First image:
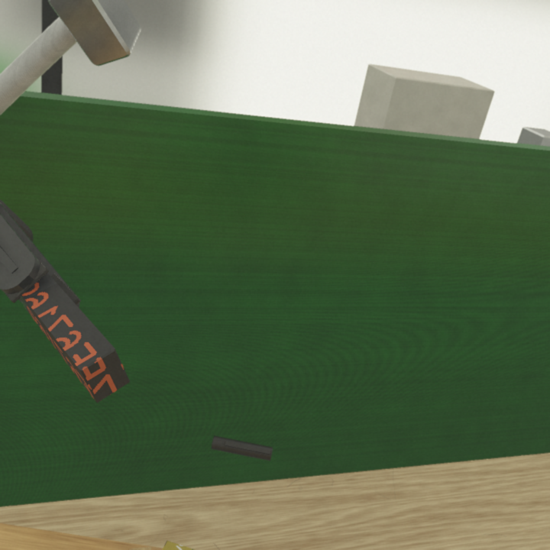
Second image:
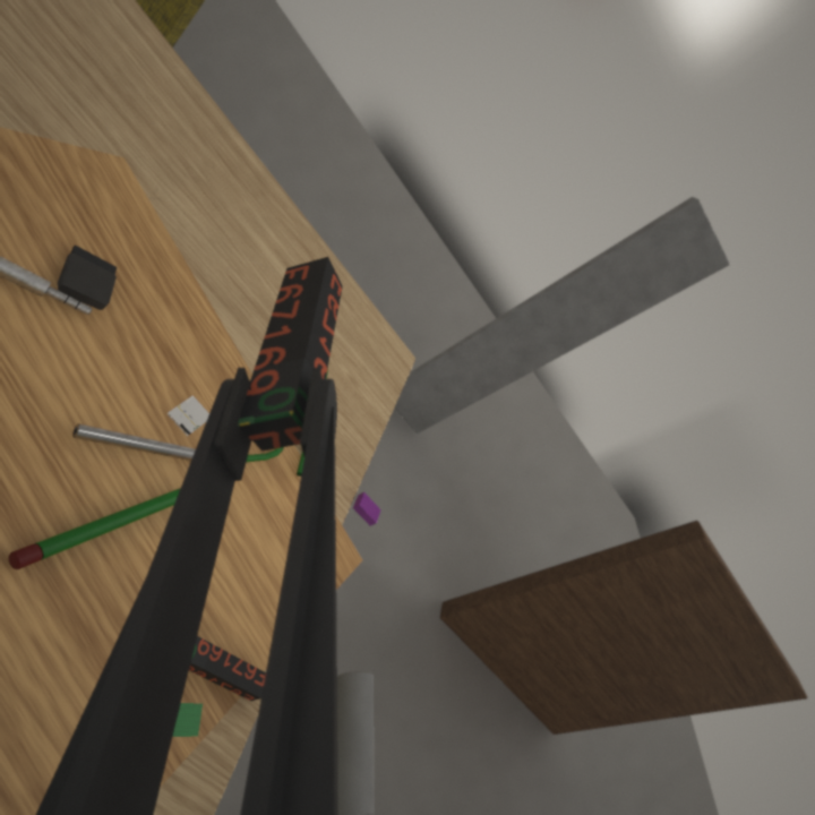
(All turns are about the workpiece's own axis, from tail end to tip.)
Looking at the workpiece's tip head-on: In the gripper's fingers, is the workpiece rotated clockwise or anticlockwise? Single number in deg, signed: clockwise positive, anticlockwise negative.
17.3

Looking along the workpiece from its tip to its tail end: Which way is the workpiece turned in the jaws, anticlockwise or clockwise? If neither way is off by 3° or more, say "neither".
Clockwise

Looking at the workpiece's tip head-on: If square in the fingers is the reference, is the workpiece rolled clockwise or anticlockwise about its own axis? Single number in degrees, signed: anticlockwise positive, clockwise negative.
-17.3
